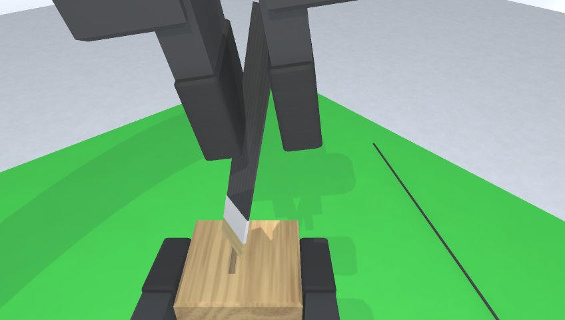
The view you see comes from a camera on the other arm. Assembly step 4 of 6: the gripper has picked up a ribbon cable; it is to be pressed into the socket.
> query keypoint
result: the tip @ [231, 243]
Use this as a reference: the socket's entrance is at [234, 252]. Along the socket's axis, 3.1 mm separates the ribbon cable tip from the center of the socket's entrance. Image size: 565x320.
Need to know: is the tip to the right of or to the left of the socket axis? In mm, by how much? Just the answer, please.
left, 0.3 mm
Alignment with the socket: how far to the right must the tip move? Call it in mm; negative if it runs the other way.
0.3
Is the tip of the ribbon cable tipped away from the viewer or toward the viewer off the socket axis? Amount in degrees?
toward, 10°
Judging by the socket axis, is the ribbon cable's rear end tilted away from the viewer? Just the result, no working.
yes
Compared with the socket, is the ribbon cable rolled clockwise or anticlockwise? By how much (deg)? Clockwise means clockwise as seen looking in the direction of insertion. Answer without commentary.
anticlockwise, 29°
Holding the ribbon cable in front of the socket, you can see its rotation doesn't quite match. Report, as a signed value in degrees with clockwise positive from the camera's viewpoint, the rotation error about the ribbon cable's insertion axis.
-29 degrees
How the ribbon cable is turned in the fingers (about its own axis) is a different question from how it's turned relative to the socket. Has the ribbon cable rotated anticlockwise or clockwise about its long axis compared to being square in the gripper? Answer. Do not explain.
anticlockwise
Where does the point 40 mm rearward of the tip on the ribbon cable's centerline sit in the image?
[256, 75]
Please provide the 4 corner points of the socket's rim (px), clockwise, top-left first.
[234, 234], [239, 234], [234, 272], [228, 272]
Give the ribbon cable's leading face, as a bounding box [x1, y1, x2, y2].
[221, 230, 243, 258]
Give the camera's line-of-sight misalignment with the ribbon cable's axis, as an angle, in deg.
54°
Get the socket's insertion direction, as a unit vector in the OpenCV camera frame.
[0.00, 0.82, 0.57]
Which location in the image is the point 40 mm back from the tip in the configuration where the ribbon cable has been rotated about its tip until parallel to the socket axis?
[214, 85]
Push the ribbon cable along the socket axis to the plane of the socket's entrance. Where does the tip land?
[232, 252]
